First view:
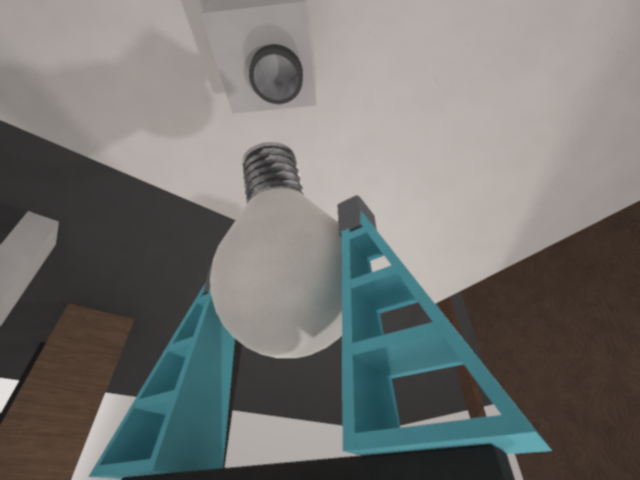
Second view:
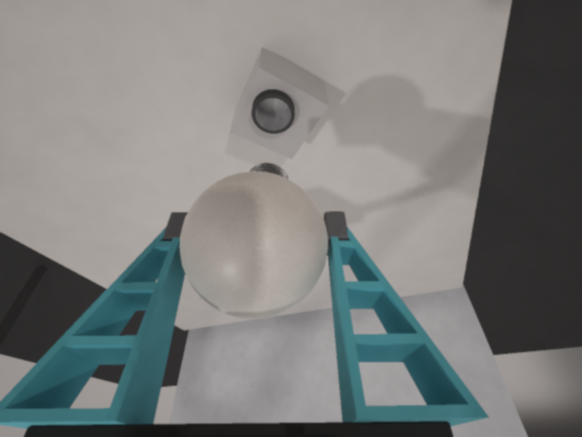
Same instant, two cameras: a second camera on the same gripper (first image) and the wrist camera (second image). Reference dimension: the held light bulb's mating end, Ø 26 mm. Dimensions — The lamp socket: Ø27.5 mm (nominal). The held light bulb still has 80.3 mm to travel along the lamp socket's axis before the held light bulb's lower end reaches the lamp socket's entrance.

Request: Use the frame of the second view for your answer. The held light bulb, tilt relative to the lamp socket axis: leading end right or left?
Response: Right
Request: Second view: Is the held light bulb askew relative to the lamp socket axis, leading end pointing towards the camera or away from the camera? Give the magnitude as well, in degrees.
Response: Away, 18 degrees
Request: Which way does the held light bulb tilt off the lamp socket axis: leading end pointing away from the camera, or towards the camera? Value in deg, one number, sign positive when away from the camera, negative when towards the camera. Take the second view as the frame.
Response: +18
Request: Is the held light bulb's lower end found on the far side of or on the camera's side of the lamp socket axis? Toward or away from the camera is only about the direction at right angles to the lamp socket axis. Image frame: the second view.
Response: Camera's side
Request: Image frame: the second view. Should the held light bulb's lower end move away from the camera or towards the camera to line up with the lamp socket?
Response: Away
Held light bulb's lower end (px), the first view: [269, 159]
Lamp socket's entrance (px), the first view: [276, 78]
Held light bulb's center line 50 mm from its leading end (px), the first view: [285, 255]
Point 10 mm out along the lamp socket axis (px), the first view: [274, 85]
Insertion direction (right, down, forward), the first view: [-0.01, -0.77, 0.64]
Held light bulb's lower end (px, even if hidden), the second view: [267, 182]
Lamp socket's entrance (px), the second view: [273, 115]
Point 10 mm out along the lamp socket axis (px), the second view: [272, 122]
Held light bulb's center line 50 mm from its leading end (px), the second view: [258, 229]
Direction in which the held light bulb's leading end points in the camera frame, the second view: [0.01, -0.53, 0.85]
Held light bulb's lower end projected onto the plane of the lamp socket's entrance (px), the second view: [272, 110]
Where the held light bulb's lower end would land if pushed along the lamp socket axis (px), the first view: [280, 83]
